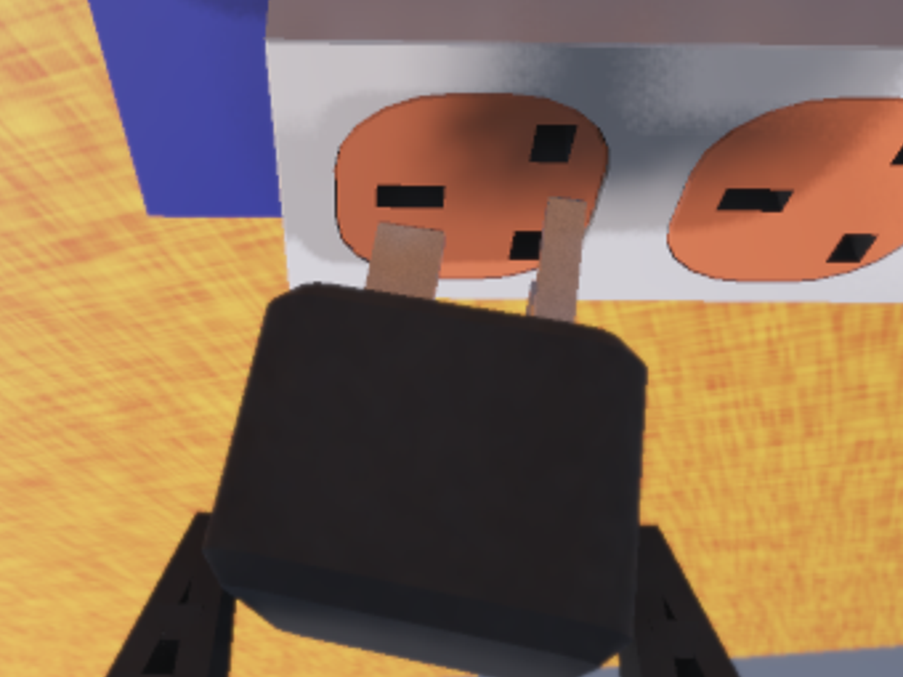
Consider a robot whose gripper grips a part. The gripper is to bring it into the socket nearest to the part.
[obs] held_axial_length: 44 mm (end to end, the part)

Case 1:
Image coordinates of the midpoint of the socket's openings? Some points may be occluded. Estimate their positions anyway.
(467, 197)
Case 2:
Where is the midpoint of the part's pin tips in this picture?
(474, 240)
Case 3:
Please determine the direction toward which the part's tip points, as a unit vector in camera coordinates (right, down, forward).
[0.20, -0.85, 0.50]
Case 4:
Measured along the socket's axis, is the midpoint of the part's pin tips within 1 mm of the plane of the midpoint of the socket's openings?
no
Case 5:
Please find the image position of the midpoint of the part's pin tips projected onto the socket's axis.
(472, 267)
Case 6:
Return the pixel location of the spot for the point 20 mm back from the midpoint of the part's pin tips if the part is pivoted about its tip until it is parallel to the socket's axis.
(485, 395)
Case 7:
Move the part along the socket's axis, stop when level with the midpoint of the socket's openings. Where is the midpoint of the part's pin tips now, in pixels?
(469, 169)
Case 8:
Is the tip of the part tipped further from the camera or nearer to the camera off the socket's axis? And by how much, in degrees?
8° nearer
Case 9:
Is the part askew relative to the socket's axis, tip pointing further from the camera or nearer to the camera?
nearer
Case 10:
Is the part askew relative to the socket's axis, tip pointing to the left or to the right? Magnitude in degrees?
12° right
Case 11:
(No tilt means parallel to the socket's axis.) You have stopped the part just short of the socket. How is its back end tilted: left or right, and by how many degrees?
Left, 12°
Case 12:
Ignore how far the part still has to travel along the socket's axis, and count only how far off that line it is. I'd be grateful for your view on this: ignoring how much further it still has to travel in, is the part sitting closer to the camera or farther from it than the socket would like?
closer
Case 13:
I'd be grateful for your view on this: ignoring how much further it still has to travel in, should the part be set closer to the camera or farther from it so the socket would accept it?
farther
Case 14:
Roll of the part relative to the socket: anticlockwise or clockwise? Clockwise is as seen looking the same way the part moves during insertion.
anticlockwise
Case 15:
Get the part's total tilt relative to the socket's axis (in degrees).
14
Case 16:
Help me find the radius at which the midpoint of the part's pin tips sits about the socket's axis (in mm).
5.8
